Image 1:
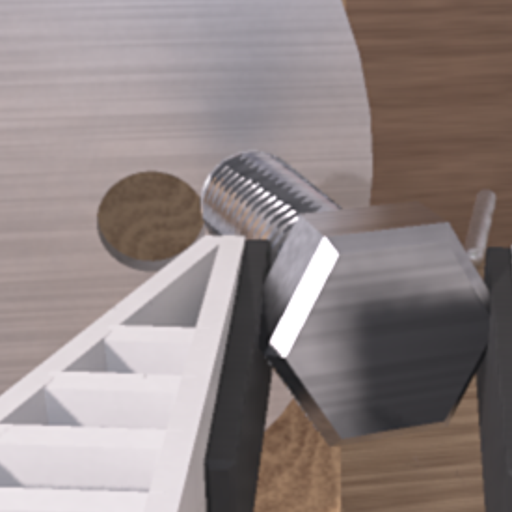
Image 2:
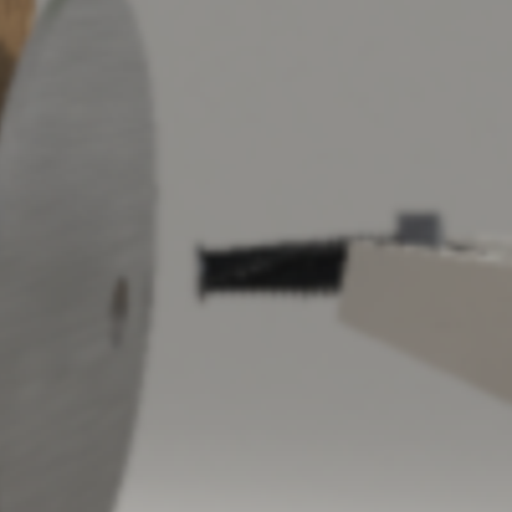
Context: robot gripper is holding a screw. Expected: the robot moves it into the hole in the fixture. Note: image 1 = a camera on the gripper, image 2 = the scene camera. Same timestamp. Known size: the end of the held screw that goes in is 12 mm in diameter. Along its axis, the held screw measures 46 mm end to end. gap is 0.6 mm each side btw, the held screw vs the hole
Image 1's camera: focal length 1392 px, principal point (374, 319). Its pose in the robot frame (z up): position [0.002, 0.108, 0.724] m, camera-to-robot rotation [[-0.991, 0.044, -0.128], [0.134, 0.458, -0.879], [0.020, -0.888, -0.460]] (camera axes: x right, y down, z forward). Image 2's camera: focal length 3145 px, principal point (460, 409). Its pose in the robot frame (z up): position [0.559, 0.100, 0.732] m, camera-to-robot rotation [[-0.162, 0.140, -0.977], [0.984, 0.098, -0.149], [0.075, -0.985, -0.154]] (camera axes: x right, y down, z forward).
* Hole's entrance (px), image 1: (151, 222)
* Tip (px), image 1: (249, 200)
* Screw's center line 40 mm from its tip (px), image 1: (369, 318)
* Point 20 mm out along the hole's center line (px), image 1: (155, 295)
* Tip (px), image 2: (197, 272)
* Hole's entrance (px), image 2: (119, 312)
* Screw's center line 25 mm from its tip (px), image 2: (332, 266)
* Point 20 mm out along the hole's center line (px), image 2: (226, 322)
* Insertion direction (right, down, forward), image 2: [-0.99, -0.09, 0.12]
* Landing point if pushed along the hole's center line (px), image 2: (135, 267)
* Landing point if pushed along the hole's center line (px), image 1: (241, 162)

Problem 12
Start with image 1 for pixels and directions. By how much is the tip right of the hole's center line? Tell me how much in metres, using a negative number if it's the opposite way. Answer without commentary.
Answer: 0.0115

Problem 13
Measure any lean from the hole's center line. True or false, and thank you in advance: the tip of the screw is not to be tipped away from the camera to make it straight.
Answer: True

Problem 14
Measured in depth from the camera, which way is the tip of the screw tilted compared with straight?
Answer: Away from the camera

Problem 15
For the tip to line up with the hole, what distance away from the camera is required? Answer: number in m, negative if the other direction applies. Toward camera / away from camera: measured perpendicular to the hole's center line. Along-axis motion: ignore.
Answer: 0.0063

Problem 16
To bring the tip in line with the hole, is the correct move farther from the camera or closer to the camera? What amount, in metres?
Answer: Farther, 0.0063 m

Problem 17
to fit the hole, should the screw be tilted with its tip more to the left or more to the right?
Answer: right

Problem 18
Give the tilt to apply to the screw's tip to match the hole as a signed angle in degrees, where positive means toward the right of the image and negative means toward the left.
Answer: +11°

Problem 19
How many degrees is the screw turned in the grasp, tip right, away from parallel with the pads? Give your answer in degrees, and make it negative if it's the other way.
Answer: -21

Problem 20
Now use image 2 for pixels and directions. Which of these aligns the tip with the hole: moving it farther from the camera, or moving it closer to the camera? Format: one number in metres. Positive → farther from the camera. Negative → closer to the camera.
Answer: -0.0100

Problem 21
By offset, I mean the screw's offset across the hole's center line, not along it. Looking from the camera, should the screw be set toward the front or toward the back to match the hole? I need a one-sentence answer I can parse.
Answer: It should be set toward the front.
